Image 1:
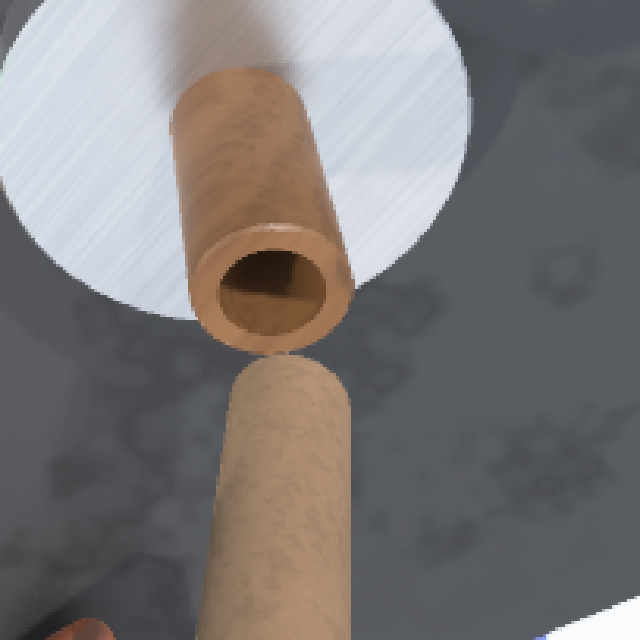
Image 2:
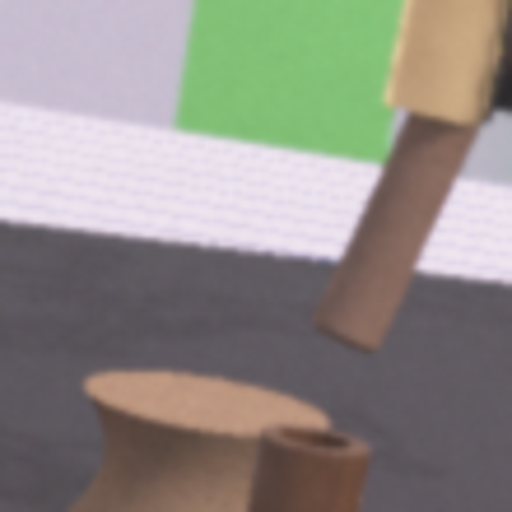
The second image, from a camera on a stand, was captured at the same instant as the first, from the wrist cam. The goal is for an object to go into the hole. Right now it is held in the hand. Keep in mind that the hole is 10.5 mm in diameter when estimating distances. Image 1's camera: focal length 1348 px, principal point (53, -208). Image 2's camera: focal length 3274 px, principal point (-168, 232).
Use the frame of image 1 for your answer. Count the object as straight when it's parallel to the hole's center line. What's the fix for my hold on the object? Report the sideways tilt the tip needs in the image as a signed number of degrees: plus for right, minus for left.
-9°

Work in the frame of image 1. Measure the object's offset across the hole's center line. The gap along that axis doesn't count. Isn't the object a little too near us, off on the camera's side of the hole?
Yes

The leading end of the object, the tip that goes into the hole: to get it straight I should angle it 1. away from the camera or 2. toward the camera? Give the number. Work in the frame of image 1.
2
